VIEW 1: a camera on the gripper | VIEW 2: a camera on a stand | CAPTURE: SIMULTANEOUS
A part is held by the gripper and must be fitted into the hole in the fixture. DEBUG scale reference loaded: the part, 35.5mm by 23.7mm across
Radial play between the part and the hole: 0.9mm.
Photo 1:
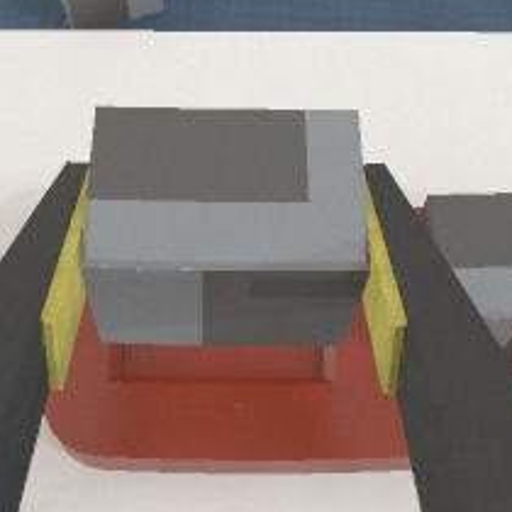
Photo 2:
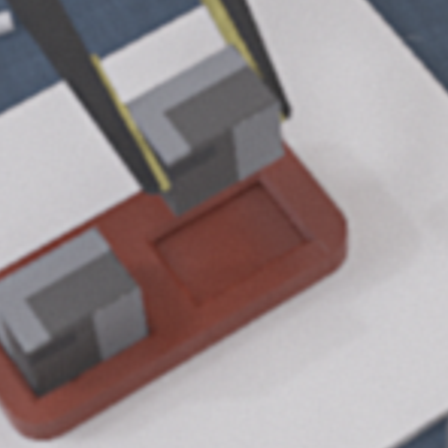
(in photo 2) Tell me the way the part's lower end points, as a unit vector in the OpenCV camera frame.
[0.01, 0.56, 0.83]
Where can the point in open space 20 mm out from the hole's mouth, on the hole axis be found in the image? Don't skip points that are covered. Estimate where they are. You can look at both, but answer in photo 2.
[225, 201]
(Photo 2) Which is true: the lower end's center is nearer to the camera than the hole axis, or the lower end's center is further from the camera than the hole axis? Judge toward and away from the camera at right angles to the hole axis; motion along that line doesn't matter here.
Further
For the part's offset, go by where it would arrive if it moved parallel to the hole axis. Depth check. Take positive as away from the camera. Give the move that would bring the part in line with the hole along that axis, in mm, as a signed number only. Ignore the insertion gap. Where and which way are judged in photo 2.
-7
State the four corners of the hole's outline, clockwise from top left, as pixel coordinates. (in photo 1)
[127, 247], [319, 249], [324, 374], [119, 371]
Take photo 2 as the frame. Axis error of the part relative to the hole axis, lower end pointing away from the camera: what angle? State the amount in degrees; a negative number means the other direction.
0
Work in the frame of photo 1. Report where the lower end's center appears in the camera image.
[222, 275]
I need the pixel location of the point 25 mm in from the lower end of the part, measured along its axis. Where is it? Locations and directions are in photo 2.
[201, 109]
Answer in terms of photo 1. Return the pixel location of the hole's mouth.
[222, 310]
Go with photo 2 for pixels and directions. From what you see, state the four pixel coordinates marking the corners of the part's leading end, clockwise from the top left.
[136, 160], [237, 102], [280, 155], [178, 215]
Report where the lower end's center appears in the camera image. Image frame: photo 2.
[208, 158]
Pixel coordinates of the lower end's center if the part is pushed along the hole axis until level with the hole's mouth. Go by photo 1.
[222, 347]
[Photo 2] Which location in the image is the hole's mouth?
[229, 237]
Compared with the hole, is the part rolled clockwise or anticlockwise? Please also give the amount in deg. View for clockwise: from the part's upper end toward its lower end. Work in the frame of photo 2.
0 deg
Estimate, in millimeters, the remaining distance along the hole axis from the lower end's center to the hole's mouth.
33 mm
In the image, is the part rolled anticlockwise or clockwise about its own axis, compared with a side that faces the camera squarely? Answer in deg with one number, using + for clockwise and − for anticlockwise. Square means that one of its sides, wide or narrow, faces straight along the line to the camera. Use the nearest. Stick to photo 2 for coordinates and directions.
-26
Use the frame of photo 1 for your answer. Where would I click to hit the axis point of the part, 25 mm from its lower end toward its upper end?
[226, 197]
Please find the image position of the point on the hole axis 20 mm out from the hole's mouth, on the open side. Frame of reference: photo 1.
[223, 266]
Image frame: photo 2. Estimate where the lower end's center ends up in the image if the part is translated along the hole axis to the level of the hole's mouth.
[215, 219]
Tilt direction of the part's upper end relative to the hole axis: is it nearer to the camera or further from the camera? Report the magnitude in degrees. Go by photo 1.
0 deg
